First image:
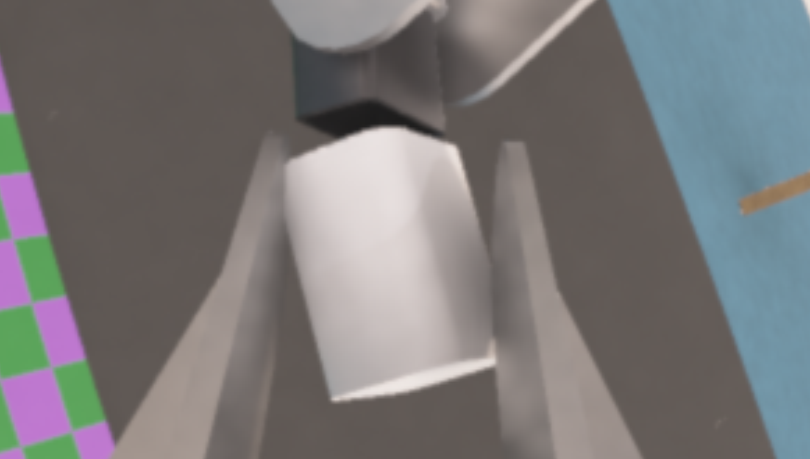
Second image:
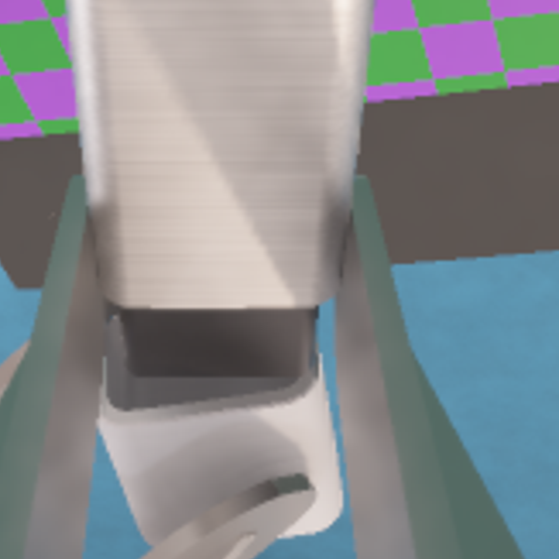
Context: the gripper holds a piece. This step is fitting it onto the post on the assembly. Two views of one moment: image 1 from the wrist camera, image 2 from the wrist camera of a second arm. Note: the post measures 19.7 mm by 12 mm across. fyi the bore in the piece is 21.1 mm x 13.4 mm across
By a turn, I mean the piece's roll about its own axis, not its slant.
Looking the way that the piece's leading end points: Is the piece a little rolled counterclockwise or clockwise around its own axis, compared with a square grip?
Counterclockwise

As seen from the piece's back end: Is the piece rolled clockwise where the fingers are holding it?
No

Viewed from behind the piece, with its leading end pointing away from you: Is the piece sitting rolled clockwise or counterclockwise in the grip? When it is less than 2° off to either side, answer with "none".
Counterclockwise
